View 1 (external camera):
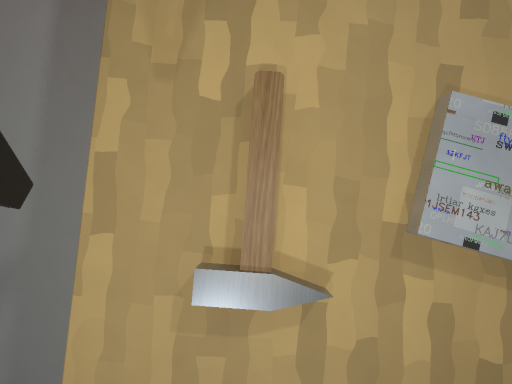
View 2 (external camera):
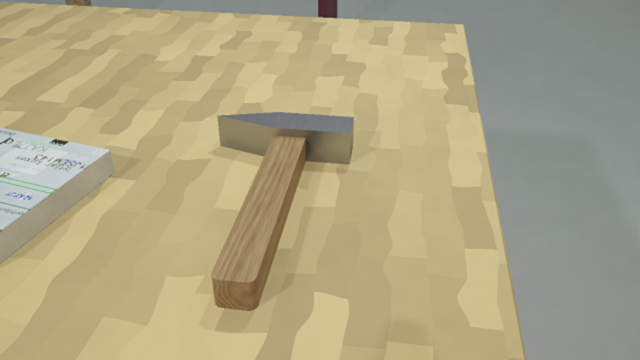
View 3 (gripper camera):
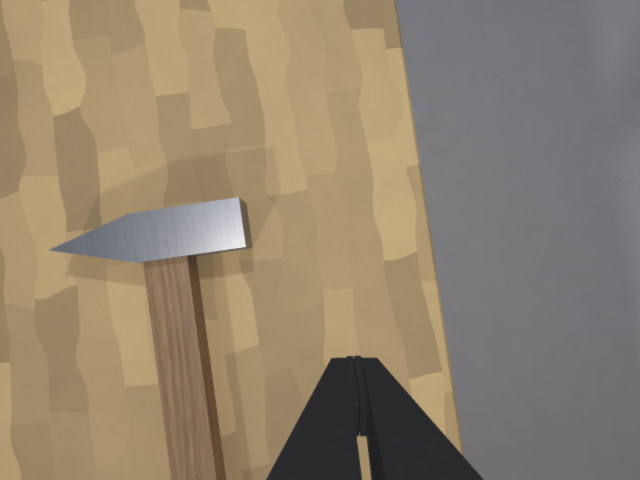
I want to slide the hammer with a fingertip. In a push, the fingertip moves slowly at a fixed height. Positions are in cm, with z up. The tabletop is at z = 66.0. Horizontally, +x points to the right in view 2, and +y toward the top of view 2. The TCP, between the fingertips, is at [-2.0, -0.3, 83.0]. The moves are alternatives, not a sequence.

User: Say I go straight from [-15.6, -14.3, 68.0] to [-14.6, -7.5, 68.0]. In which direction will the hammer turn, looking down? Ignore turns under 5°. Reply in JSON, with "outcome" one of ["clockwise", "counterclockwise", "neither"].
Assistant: {"outcome": "neither"}

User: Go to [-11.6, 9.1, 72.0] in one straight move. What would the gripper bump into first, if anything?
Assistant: Nothing
